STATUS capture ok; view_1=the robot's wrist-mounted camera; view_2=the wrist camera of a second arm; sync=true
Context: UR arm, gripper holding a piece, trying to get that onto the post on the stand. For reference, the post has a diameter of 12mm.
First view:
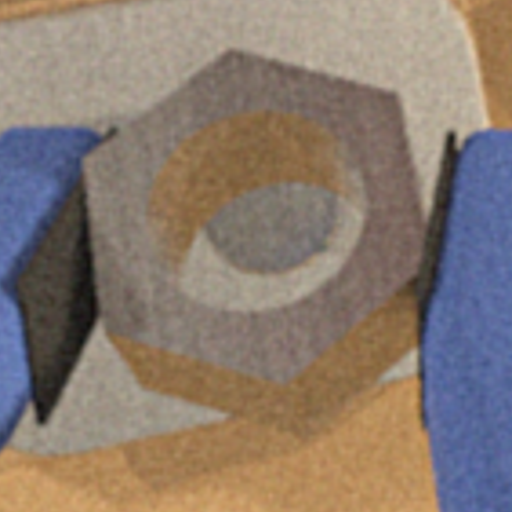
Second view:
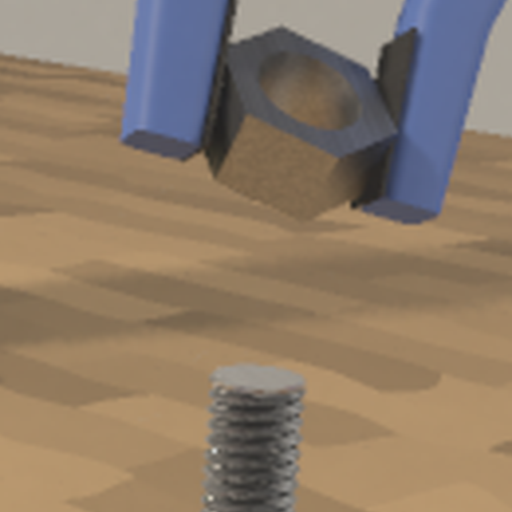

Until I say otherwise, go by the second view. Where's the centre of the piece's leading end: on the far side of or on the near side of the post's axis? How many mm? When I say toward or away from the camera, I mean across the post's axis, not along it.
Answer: 1.3 mm to the far side
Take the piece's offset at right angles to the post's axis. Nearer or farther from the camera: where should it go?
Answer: nearer
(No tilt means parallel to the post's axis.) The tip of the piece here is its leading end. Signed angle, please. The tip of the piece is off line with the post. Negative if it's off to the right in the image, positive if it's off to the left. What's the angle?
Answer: 19°
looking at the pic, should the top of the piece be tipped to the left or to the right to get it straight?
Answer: left
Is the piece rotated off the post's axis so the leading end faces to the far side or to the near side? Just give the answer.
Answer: far side
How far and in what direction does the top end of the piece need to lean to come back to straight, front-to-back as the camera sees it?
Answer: 29° away from the camera
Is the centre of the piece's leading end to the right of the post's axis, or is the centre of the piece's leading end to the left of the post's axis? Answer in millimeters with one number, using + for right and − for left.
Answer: 0.0
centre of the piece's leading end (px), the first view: (283, 275)
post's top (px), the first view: (270, 202)
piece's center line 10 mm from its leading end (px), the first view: (256, 209)
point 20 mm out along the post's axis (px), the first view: (283, 240)
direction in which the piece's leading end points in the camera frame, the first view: [0.01, 0.47, 0.88]
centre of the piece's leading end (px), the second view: (274, 157)
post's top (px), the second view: (258, 376)
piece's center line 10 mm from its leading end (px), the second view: (309, 91)
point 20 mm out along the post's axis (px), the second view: (271, 209)
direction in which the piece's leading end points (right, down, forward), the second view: [-0.36, 0.60, 0.71]
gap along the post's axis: 25.9 mm
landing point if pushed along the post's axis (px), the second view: (258, 373)
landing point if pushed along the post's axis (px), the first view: (266, 219)
